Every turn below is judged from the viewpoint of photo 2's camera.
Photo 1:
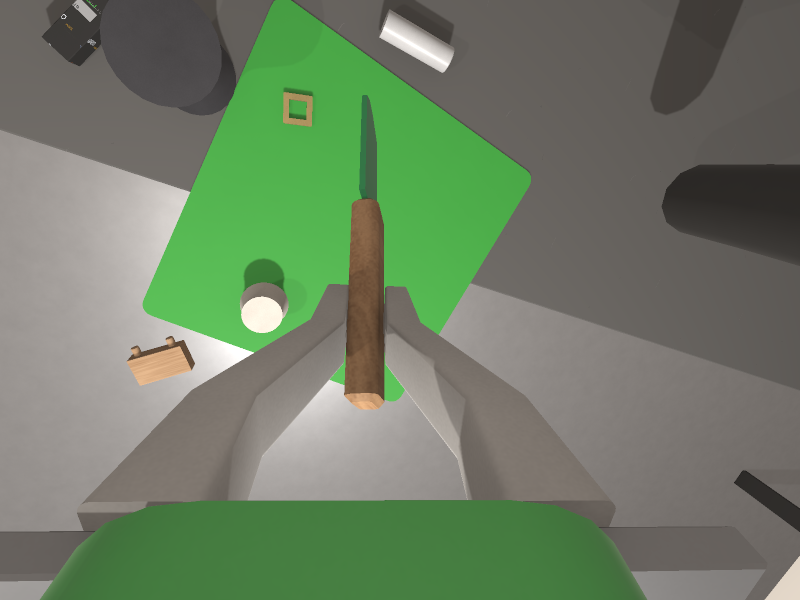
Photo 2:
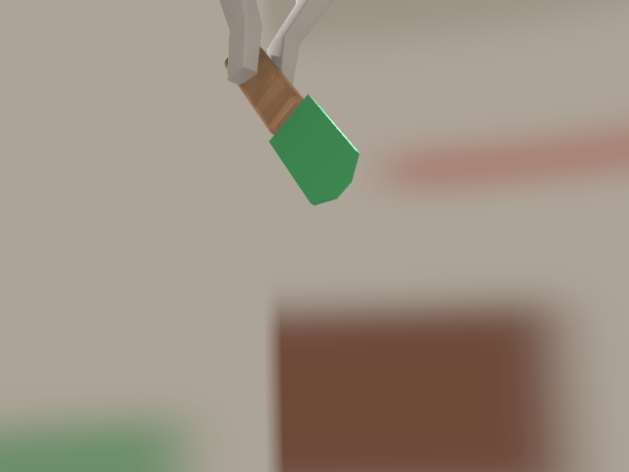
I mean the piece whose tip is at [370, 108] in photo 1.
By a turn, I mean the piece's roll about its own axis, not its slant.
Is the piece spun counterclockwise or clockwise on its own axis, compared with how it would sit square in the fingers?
Clockwise
